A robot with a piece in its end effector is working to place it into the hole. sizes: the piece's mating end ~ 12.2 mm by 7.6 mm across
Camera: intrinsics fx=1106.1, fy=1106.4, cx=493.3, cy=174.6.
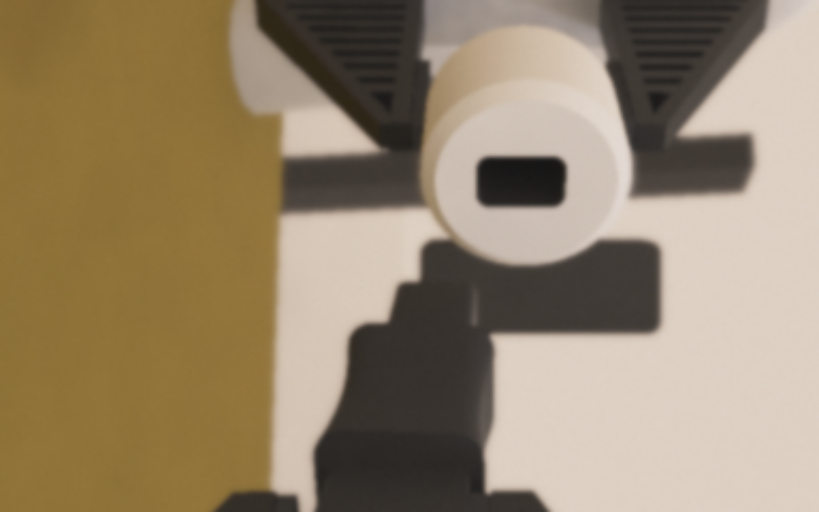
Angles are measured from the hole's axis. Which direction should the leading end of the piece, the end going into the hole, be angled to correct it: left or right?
left
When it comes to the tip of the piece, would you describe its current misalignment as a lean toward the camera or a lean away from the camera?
Away
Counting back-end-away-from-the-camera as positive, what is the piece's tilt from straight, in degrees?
-5 degrees
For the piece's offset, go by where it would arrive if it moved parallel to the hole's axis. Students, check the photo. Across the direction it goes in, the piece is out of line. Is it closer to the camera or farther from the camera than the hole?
Farther
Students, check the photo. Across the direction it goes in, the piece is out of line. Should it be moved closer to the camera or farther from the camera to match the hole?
Closer
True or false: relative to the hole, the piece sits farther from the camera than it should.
True
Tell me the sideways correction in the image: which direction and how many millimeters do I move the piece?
Right, 12.6 mm
